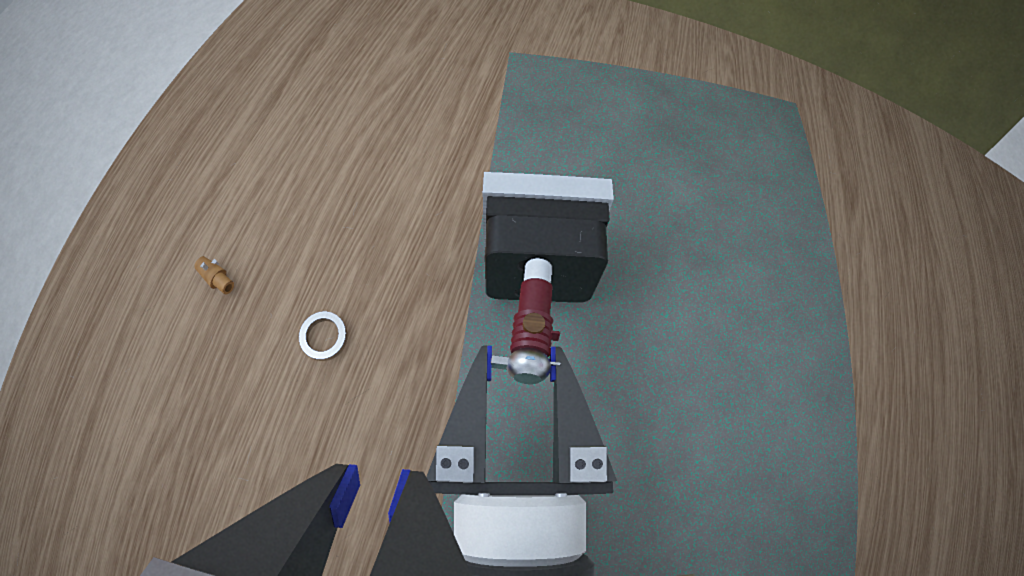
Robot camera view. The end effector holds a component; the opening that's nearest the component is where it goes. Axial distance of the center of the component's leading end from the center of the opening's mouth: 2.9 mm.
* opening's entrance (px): (531,266)
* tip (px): (538,266)
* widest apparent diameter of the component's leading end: 25 px
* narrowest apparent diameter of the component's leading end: 14 px
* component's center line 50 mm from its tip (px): (530,346)
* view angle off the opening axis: 64 deg
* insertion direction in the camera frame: [0.03, -0.92, 0.40]
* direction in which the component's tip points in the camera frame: [0.11, -0.83, 0.54]
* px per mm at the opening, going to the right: 1.7
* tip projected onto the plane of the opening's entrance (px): (538,261)
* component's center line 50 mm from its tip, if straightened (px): (537,352)
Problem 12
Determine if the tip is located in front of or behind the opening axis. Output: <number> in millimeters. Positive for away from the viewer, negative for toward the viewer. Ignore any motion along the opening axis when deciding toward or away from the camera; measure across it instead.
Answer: -6.3
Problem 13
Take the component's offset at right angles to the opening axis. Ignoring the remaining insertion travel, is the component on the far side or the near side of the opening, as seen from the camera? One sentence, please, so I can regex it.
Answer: It is on the near side.
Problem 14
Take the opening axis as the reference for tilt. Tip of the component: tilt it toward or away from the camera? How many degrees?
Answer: Toward, 10°
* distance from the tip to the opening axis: 7.6 mm
